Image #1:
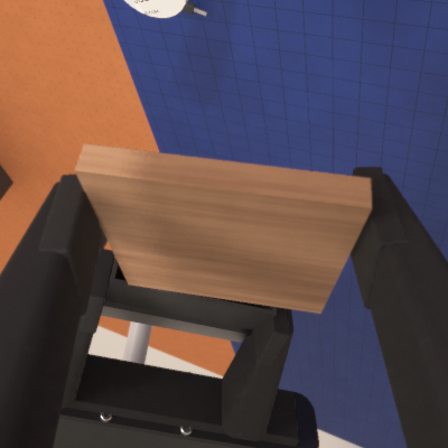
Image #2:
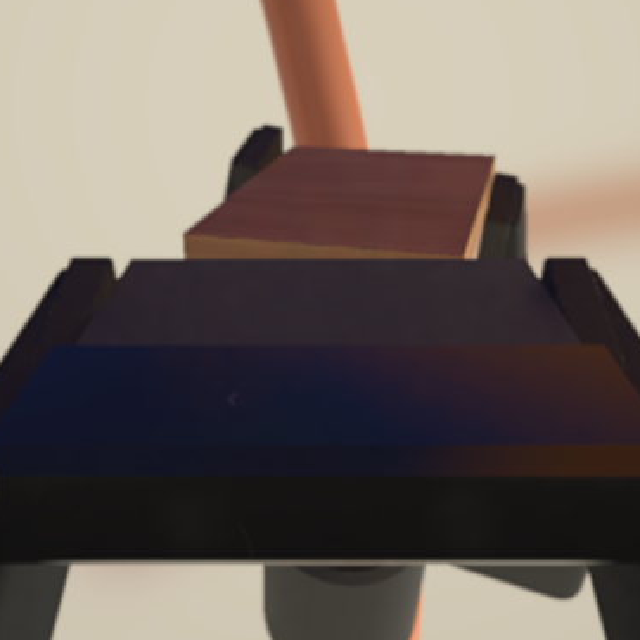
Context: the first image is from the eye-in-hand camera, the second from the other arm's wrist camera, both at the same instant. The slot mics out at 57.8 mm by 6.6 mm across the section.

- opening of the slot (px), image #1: [196, 285]
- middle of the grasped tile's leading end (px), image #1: [224, 288]
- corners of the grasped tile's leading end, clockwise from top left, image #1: [133, 264], [321, 291], [320, 313], [128, 285]
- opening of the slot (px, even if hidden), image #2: [328, 287]
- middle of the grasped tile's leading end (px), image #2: [316, 259]
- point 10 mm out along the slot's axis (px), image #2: [328, 263]
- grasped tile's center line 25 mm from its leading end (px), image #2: [348, 217]
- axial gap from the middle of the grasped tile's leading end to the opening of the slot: 33.2 mm
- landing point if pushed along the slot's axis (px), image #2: [313, 335]
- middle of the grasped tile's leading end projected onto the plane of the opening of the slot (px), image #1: [199, 310]
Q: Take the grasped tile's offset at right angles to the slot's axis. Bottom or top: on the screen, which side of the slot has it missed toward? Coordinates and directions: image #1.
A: bottom
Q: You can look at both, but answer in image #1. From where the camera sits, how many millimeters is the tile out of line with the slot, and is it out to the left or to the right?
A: 1.2 mm, to the right
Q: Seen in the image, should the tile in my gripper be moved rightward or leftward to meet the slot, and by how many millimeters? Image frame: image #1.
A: Leftward, 1.2 mm
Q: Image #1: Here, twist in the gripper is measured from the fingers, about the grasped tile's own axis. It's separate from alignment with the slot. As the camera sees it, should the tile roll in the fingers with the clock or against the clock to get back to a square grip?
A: against the clock
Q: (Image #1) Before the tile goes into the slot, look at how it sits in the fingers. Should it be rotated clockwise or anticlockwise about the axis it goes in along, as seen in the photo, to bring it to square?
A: It should be rotated anticlockwise.
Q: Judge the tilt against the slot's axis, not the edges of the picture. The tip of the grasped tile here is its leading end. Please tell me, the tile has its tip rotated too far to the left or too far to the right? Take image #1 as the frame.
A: Too far to the right.
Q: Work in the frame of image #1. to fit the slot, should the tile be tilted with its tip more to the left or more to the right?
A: left
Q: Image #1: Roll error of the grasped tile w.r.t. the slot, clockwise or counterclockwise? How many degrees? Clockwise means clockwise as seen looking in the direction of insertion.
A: 1° clockwise
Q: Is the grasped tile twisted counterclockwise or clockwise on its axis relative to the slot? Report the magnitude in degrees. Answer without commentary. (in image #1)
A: 1° clockwise
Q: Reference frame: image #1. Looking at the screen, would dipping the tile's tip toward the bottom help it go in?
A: No
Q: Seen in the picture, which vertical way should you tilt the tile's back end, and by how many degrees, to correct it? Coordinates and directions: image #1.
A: Down, 4°
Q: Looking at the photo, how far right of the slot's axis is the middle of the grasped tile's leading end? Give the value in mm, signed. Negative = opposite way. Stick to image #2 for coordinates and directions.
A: -2.1
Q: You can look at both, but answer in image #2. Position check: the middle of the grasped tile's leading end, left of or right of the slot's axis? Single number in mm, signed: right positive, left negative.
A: -2.1
